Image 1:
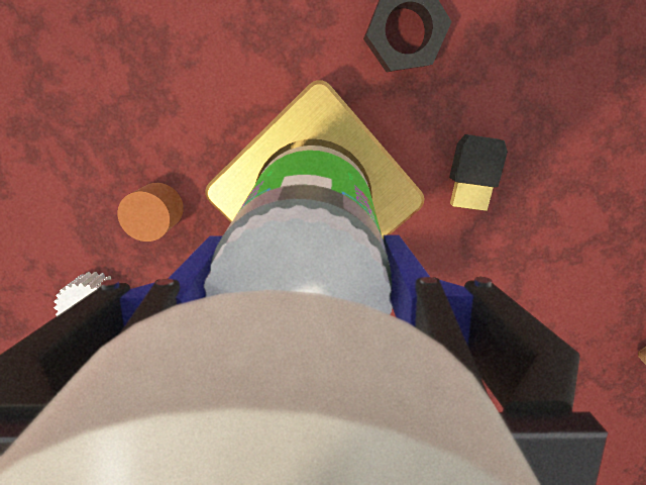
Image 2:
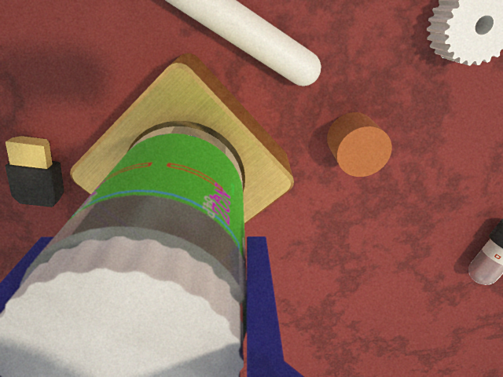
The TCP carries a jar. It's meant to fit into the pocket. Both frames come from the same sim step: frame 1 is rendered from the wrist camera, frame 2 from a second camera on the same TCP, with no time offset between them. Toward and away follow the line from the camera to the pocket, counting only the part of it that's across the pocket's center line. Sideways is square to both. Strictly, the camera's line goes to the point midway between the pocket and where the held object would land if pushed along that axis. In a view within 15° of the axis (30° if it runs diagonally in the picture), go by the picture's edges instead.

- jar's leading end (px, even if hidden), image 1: (312, 203)
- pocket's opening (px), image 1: (312, 199)
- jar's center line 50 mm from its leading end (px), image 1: (307, 237)
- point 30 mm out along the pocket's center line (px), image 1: (311, 213)
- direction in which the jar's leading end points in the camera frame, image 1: [0.02, -0.39, 0.92]
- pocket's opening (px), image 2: (184, 179)
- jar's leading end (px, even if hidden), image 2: (183, 183)
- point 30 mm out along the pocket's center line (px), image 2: (175, 208)
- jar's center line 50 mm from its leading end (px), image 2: (165, 235)
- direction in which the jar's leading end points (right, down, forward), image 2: [-0.04, -0.43, 0.90]
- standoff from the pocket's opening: 5.9 mm
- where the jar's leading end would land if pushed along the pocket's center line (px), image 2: (184, 178)
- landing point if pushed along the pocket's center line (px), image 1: (313, 200)
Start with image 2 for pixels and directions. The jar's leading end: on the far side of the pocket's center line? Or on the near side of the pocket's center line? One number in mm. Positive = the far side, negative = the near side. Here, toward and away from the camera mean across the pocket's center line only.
-0.5
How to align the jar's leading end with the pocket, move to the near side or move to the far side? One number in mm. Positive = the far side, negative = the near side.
0.5
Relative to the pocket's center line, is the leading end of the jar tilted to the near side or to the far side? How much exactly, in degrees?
far side, 4°
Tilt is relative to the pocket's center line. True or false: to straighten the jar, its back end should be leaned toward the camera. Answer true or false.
false
